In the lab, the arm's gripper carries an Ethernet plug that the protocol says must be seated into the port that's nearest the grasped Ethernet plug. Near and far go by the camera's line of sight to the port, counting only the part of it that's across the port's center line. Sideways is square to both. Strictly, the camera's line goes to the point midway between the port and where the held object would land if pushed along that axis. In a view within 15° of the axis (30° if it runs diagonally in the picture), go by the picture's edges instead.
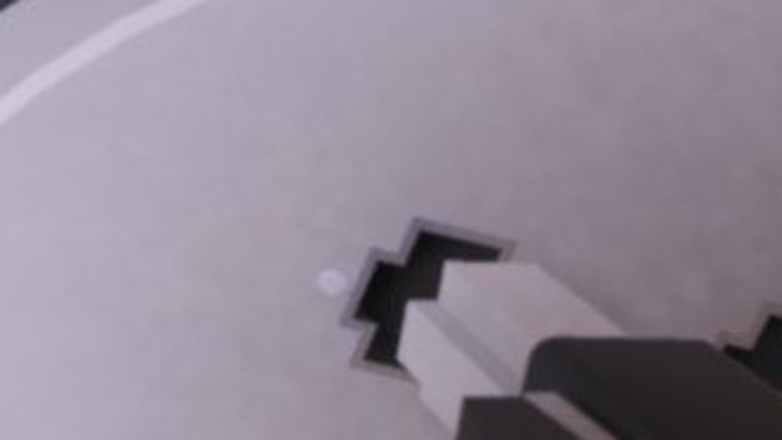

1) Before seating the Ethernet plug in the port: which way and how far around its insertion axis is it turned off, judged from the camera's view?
counterclockwise 14°

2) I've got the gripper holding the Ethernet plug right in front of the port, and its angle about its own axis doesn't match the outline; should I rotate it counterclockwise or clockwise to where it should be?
Rotate it 14° clockwise.

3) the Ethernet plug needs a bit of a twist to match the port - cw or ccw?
cw

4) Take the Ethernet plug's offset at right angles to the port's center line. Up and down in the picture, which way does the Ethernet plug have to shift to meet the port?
Down

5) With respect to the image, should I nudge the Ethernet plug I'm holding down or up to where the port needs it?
down
